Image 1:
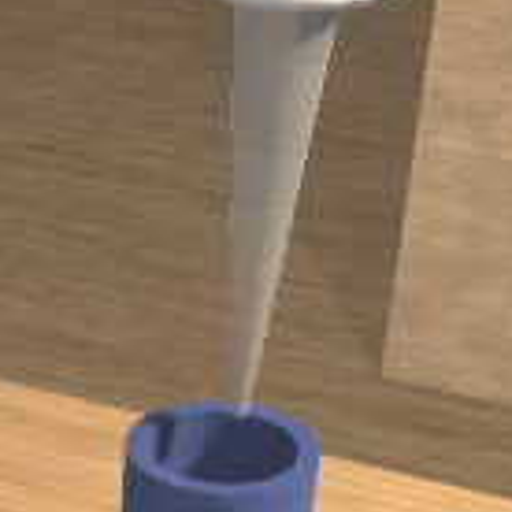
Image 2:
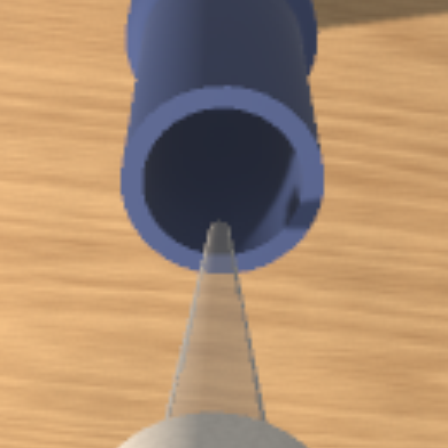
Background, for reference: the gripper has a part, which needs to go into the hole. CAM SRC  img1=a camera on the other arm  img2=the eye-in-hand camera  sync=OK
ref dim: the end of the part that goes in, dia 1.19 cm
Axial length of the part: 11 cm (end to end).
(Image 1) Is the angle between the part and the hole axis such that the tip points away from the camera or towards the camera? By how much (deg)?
3.2° towards
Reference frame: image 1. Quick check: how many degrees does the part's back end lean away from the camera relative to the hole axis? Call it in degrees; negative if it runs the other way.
3.2
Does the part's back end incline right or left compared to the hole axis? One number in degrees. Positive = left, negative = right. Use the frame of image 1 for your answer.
-1.3
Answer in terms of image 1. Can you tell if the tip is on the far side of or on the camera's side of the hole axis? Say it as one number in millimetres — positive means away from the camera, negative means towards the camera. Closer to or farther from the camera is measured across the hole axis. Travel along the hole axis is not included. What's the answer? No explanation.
4.9
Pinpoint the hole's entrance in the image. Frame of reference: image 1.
[222, 446]
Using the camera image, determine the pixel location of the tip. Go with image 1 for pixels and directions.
[237, 413]
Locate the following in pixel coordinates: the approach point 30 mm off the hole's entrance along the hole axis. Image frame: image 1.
[243, 213]
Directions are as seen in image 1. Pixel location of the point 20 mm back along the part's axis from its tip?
[255, 260]
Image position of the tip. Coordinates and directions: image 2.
[219, 230]
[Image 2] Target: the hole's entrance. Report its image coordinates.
[222, 183]
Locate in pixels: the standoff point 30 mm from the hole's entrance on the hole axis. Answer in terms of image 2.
[223, 301]
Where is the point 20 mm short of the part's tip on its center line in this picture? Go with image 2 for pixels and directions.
[217, 318]
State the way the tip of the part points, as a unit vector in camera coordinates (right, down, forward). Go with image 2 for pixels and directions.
[0.02, -0.54, 0.84]
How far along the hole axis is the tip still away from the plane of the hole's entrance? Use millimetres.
2.1 mm
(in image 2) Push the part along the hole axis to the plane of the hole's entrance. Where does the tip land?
[219, 222]
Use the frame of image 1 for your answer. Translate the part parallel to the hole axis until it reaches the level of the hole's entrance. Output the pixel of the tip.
[235, 428]
